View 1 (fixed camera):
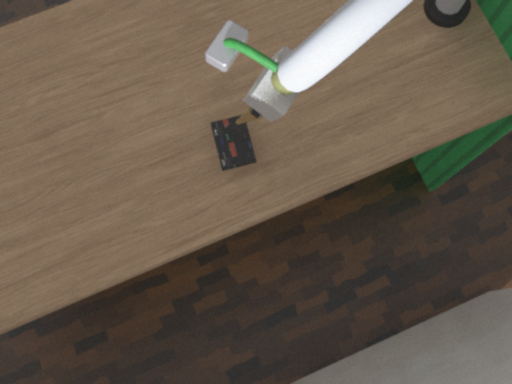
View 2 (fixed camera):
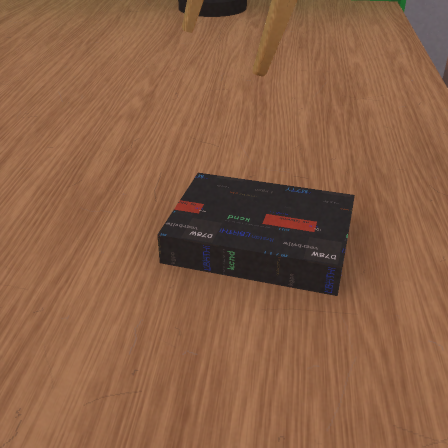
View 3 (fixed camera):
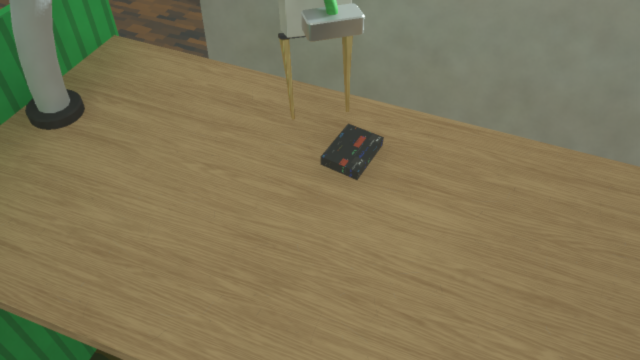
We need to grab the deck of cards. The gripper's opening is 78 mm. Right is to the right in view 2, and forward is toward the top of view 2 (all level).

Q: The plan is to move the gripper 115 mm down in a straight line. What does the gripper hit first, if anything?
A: The deck of cards
